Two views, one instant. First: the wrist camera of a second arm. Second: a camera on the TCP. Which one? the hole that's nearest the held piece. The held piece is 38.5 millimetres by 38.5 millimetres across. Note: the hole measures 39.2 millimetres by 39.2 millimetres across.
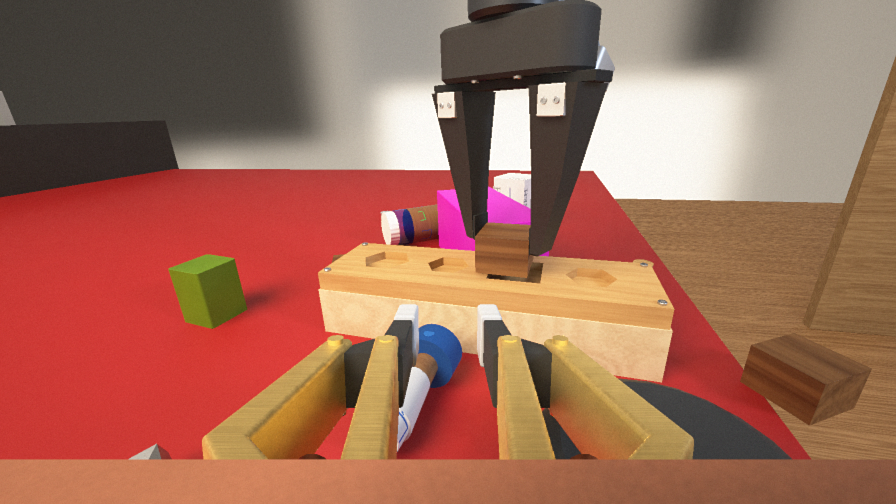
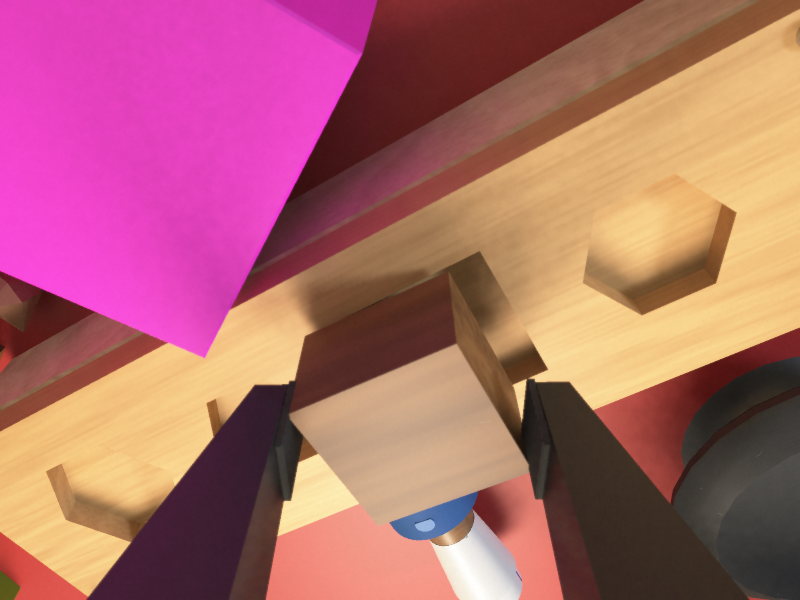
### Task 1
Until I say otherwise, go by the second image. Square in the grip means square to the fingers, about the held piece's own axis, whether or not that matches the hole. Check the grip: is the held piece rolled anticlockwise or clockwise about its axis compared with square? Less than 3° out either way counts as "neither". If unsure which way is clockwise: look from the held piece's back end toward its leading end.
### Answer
anticlockwise
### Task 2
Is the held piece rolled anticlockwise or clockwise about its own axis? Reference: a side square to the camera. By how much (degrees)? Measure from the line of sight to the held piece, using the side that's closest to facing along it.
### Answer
anticlockwise, 26.9°
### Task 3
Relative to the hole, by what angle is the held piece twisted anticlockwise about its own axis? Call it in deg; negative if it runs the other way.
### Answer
-2.1
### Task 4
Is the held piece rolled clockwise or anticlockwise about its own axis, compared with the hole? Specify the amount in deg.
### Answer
clockwise, 2.1°
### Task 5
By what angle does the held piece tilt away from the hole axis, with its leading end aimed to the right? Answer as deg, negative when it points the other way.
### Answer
0.0
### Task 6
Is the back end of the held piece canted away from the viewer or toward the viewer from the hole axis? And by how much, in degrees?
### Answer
0.0°
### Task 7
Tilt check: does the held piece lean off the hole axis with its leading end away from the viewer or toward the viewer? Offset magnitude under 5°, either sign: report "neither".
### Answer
neither
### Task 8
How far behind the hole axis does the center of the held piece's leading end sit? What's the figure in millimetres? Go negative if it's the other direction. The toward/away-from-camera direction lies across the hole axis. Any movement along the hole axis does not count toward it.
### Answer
2.4
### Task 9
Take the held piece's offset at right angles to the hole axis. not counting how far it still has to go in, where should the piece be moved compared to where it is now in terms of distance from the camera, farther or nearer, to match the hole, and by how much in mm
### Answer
nearer, 2.4 mm
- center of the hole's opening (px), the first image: (515, 270)
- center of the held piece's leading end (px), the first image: (505, 265)
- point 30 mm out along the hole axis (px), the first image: (517, 233)
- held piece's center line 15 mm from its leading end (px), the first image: (505, 247)
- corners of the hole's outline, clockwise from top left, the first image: (495, 259), (543, 263), (540, 283), (485, 278)
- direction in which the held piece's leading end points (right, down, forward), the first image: [0.03, 0.94, 0.35]
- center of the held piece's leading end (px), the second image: (412, 362)
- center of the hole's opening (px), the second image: (444, 346)
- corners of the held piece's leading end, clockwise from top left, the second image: (304, 335), (448, 271), (514, 388), (381, 439)
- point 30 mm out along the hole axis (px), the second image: (451, 430)
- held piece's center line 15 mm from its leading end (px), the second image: (412, 402)
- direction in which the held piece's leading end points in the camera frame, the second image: [0.01, -0.53, 0.85]
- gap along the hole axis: 2.9 mm
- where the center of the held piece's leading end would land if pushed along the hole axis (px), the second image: (412, 355)
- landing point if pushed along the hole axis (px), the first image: (505, 268)
